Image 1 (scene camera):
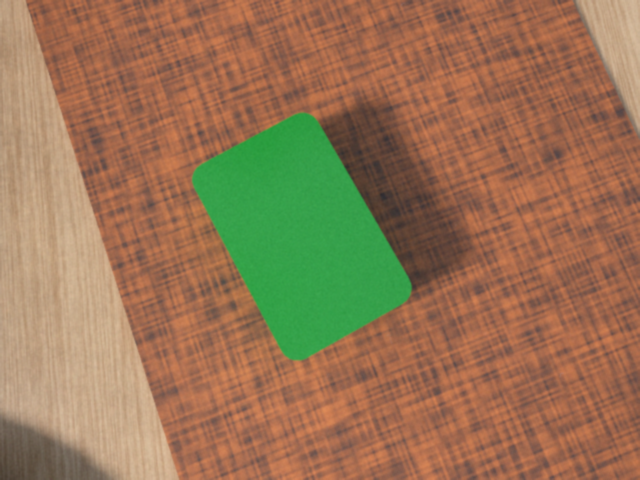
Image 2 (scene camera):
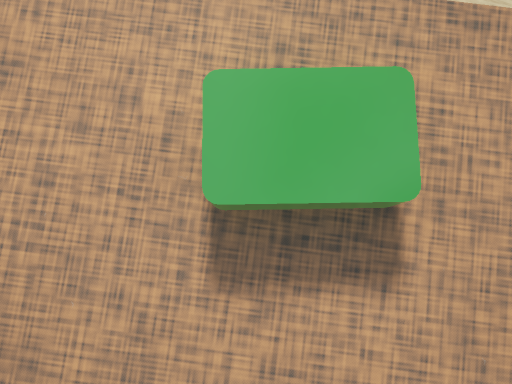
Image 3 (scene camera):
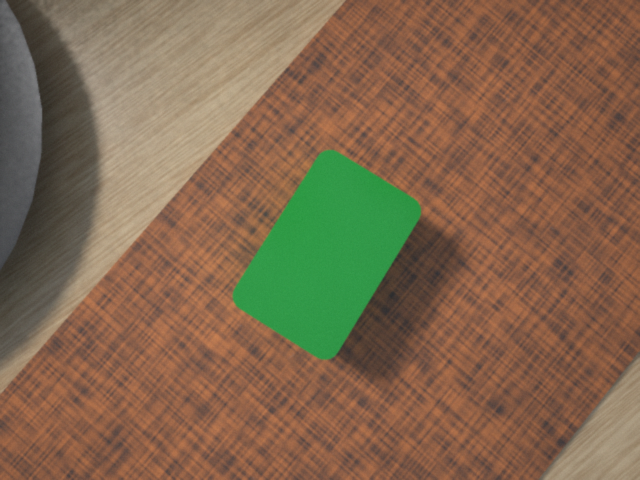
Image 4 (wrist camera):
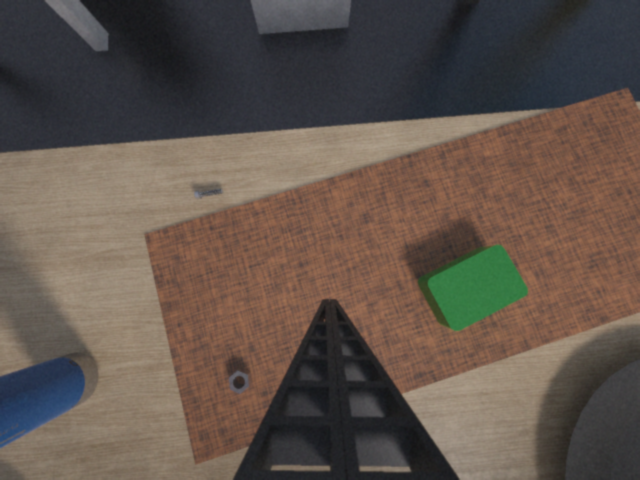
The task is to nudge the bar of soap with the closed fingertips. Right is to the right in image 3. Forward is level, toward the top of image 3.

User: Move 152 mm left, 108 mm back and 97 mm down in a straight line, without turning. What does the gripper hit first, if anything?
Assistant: Nothing
